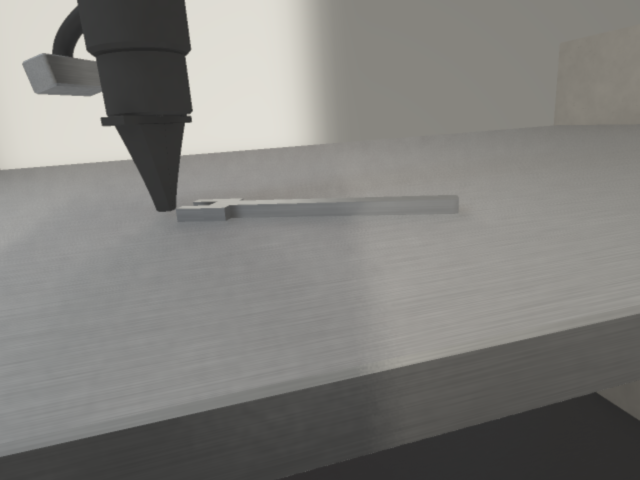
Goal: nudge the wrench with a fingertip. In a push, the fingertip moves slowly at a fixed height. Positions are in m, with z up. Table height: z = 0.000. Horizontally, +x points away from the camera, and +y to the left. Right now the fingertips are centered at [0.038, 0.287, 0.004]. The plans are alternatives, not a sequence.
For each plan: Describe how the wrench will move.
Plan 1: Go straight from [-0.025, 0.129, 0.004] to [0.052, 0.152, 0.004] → It slides, and turns counterclockwise by about 35° (seen from above).
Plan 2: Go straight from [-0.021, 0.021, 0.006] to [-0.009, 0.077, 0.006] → It slides along with almost no turn.
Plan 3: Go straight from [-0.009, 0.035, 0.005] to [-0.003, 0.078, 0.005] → It slides along with almost no turn.
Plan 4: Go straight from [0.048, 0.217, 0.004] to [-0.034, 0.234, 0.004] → It slides, and turns counterclockwise by about 35° (seen from above).
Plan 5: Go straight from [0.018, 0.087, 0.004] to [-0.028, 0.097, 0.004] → It slides, and turns clockwise by about 15° (seen from above).
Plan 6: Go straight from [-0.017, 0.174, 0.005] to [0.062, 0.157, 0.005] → It slides, and turns counterclockwise by about 30° (seen from above).
